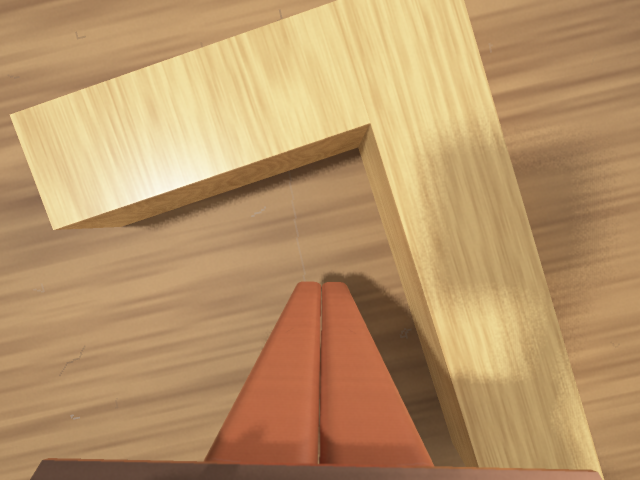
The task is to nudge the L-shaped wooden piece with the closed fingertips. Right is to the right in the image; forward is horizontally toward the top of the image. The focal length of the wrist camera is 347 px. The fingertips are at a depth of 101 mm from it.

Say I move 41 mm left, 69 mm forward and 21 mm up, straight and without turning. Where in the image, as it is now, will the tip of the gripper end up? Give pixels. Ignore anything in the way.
[133, 0]

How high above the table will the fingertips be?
37 mm

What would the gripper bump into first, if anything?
The L-shaped wooden piece

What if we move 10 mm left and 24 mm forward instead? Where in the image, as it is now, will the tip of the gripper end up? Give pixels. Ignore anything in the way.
[287, 206]
